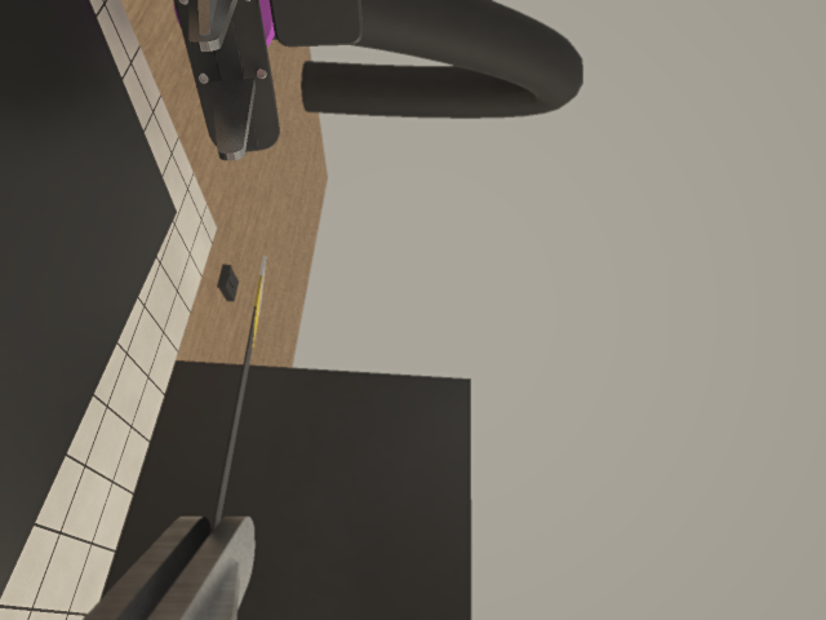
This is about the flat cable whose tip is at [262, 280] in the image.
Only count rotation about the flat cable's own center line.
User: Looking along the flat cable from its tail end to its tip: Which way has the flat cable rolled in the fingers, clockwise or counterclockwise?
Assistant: Clockwise
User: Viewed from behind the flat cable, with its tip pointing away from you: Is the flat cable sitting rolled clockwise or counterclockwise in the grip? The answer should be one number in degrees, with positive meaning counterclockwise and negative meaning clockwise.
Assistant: -16
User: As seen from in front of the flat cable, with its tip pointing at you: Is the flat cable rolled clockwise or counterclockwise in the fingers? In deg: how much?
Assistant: Counterclockwise, 16°
